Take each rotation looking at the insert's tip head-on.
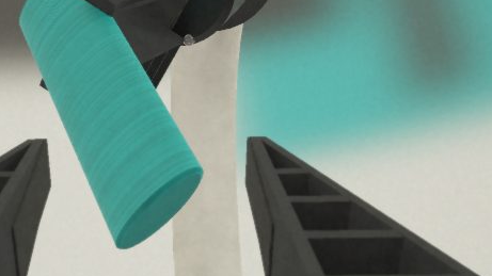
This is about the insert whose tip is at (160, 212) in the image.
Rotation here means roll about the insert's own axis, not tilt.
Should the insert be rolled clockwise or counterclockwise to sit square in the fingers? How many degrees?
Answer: 16.3° counterclockwise
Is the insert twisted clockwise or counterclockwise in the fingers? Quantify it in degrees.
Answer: 16.3° clockwise
